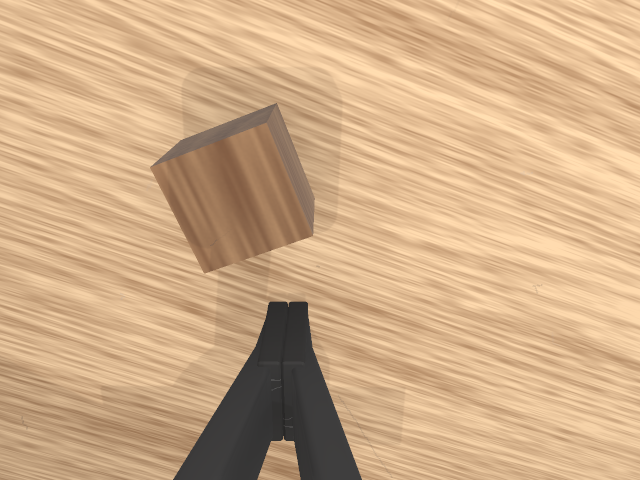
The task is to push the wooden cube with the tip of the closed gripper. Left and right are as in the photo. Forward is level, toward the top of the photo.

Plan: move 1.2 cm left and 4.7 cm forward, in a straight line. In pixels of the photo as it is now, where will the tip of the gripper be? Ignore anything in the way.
[240, 188]

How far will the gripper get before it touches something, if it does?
About 2.4 cm
